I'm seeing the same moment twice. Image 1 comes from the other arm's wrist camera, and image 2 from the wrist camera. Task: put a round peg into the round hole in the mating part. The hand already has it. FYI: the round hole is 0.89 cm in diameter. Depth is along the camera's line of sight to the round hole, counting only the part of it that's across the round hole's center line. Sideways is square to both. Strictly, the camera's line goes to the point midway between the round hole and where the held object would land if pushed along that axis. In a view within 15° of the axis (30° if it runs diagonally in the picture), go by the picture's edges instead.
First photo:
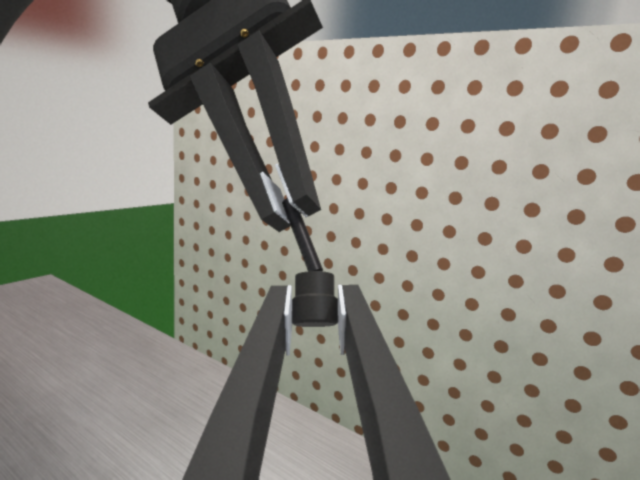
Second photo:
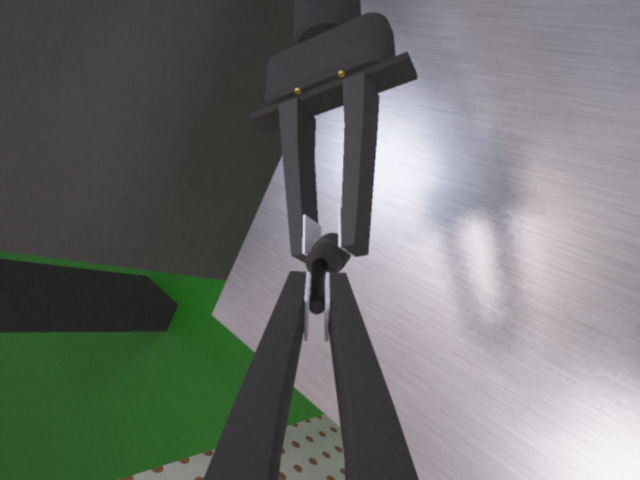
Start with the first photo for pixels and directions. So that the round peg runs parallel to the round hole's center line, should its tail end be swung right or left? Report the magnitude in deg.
Right, 20 degrees
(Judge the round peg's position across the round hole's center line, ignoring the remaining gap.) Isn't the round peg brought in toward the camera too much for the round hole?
Yes
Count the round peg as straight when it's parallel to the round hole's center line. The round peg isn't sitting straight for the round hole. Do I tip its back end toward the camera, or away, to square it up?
Toward
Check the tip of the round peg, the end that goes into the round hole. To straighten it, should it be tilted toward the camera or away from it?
Away from it
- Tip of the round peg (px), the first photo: [316, 272]
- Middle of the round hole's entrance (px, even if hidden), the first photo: [314, 275]
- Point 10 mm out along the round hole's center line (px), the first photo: [314, 256]
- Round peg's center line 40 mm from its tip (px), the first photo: [290, 207]
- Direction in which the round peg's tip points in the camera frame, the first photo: [0.35, 0.84, -0.42]
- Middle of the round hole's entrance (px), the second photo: [320, 264]
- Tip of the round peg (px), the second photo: [318, 264]
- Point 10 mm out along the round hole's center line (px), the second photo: [314, 272]
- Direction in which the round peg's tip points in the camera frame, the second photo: [0.01, -0.40, 0.92]
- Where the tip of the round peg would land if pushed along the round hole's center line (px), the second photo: [319, 263]
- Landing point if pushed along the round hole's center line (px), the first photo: [316, 275]
